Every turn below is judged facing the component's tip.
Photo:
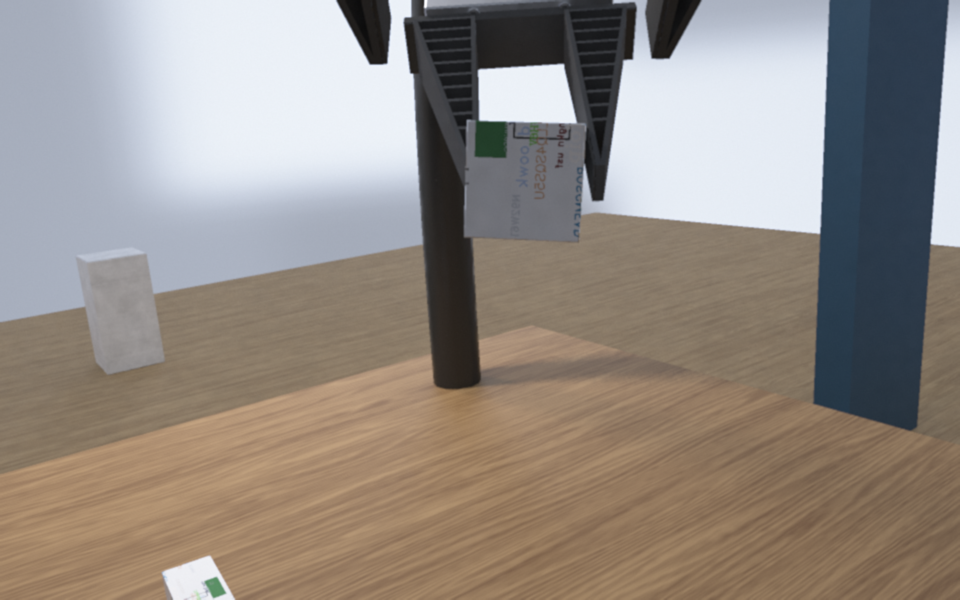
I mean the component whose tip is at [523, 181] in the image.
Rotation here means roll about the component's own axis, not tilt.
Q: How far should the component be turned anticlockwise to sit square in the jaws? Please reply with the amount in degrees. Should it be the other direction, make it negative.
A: 5.2
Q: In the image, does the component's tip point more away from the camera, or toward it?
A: Toward
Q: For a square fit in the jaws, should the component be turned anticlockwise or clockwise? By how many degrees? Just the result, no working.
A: Anticlockwise, 5.2°
